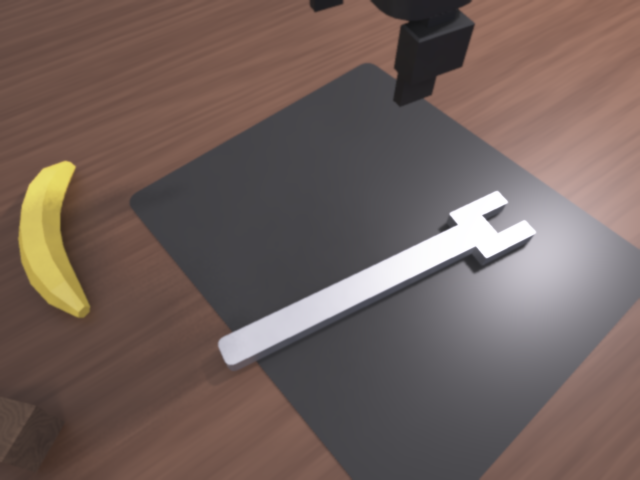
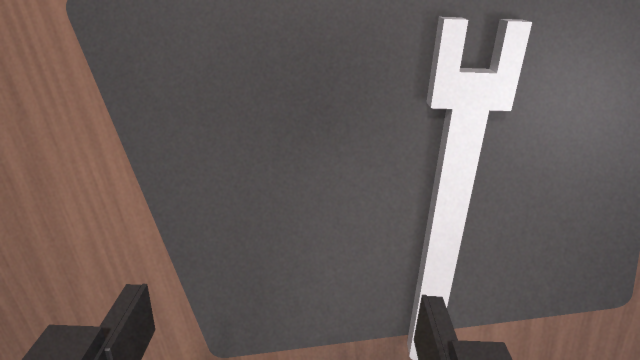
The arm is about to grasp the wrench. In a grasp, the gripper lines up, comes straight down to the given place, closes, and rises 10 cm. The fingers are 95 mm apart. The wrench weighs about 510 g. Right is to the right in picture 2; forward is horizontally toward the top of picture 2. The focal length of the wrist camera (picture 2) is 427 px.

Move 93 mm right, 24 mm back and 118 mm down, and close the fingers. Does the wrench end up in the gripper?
Yes

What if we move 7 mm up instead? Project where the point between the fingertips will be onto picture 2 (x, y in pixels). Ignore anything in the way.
(283, 326)

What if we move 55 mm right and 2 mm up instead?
(440, 317)

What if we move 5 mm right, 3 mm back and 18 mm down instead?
(302, 286)

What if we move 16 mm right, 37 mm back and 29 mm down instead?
(329, 327)

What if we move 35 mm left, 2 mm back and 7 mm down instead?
(193, 302)
